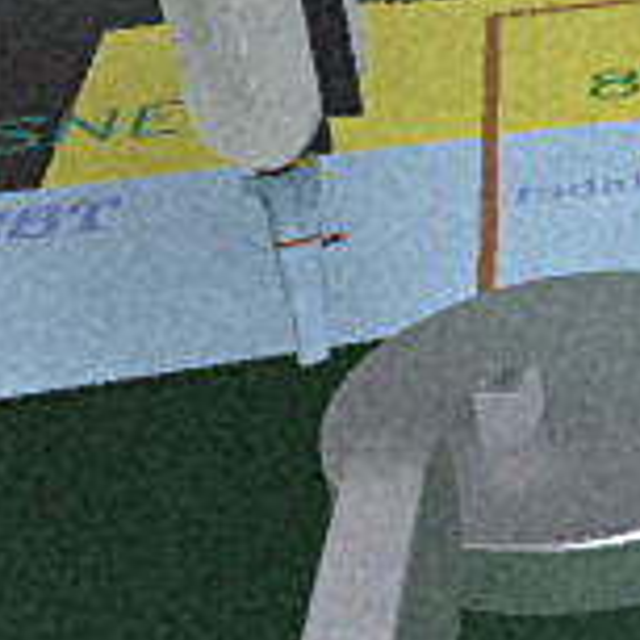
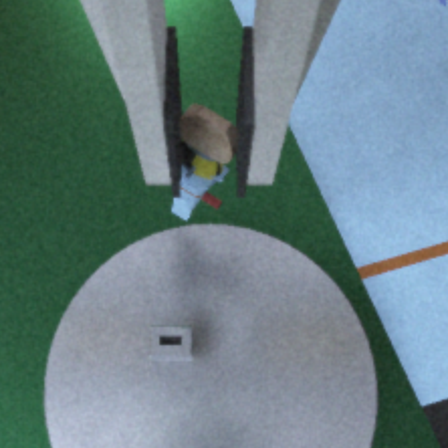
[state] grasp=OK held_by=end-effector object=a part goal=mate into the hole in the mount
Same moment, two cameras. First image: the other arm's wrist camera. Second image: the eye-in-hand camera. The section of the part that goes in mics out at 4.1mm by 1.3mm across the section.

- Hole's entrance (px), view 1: x=505, y=376
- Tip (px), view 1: x=313, y=360
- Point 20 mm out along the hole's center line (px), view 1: x=482, y=242
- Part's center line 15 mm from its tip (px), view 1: x=299, y=255
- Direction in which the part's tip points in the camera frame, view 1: [0.04, 0.94, 0.34]
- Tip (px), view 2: x=180, y=213
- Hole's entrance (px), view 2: x=170, y=340
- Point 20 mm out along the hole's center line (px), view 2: x=165, y=320
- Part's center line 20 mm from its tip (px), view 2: x=193, y=178
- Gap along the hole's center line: 0.07 cm
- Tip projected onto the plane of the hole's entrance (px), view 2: x=180, y=214
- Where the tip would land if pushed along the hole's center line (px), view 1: x=314, y=365

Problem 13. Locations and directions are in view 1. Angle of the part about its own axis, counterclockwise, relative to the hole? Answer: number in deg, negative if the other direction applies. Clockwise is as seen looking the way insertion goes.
-30.8

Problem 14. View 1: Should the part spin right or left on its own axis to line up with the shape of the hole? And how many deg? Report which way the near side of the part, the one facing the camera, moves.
30.8 degrees right

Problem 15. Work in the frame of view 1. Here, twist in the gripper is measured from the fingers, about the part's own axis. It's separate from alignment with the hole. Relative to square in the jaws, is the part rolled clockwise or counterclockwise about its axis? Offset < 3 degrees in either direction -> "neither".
Clockwise

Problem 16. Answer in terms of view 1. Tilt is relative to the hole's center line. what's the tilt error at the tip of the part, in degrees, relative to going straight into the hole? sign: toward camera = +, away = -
+8.5°

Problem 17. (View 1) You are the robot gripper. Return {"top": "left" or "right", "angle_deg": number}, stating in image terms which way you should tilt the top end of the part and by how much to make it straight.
{"top": "left", "angle_deg": 3.7}

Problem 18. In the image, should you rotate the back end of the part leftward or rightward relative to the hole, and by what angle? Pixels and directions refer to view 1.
Leftward, 3.7°

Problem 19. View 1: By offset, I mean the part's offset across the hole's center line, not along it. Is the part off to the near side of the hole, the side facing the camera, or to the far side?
far

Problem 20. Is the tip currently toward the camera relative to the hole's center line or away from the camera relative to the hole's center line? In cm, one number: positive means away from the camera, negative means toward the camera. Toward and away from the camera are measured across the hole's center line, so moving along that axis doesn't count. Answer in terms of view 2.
2.64
